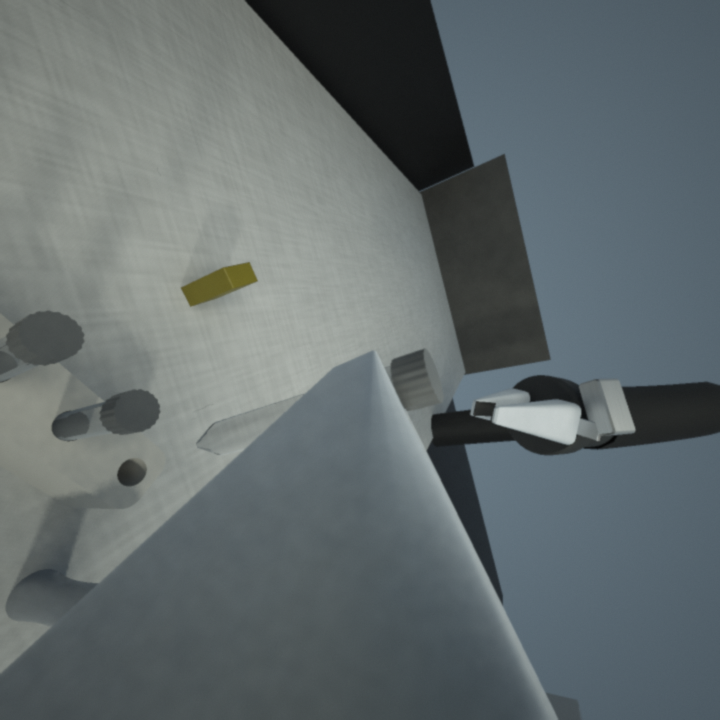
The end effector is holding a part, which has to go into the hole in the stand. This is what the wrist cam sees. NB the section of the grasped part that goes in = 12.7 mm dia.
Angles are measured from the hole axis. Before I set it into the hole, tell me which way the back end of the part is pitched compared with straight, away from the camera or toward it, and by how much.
Away from the camera by 3°
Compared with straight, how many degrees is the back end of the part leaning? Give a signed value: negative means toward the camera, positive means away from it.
+3°
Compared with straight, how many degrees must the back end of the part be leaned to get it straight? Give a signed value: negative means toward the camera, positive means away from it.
-3°
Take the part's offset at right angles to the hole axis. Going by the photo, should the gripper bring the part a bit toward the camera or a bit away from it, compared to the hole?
A bit away from the camera, 9.2 mm.
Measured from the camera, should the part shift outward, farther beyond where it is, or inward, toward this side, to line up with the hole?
Outward
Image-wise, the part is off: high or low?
High
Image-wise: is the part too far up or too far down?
Too far up
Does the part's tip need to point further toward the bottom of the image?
No
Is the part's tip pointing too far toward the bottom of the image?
Yes
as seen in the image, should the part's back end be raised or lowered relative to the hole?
it should be lowered.
